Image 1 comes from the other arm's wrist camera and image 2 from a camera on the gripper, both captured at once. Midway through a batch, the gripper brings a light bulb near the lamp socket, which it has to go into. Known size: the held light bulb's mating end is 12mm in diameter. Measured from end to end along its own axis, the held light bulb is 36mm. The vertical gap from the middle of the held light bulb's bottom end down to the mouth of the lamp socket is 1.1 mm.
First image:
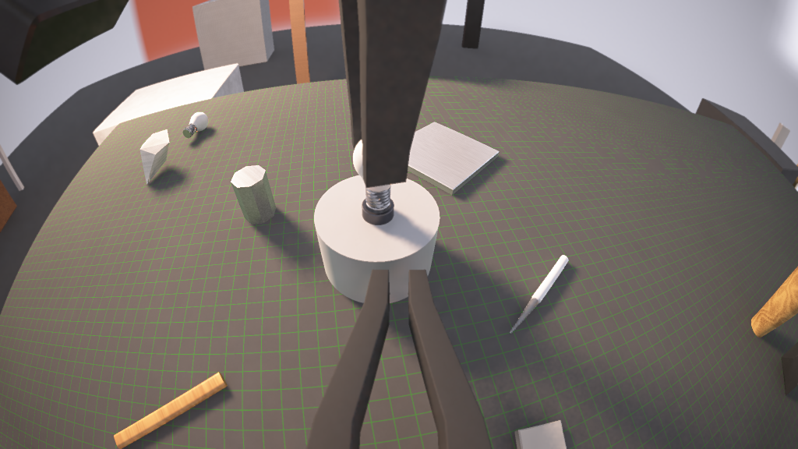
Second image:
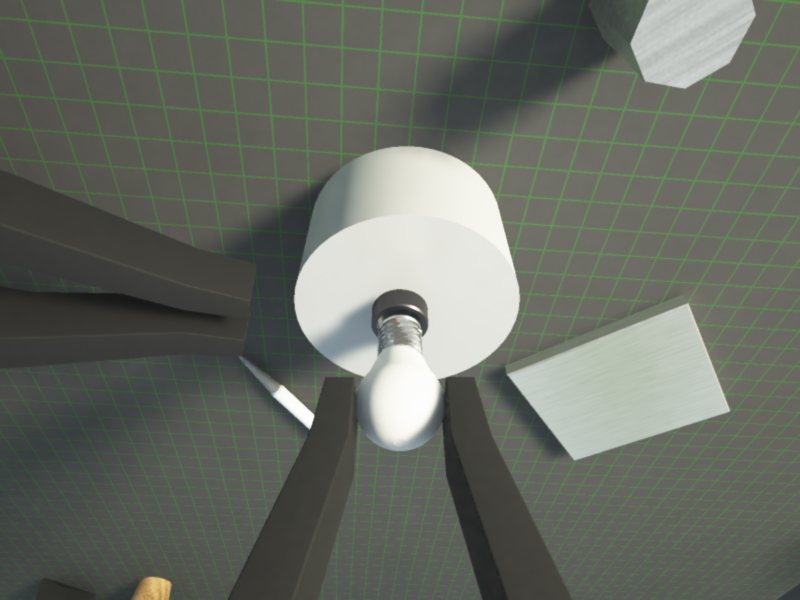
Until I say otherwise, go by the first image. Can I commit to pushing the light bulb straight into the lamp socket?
Yes. It's lined up and straight, so push it straight in.
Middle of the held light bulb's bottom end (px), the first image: [378, 202]
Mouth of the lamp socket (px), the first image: [377, 204]
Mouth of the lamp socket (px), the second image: [399, 326]
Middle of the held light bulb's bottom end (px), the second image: [399, 329]
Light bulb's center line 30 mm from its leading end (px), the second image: [400, 420]
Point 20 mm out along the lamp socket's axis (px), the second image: [399, 382]
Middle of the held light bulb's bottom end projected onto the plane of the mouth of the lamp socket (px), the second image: [399, 326]
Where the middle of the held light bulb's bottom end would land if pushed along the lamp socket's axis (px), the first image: [378, 204]
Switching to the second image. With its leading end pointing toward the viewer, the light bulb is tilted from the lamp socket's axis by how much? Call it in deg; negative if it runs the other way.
0
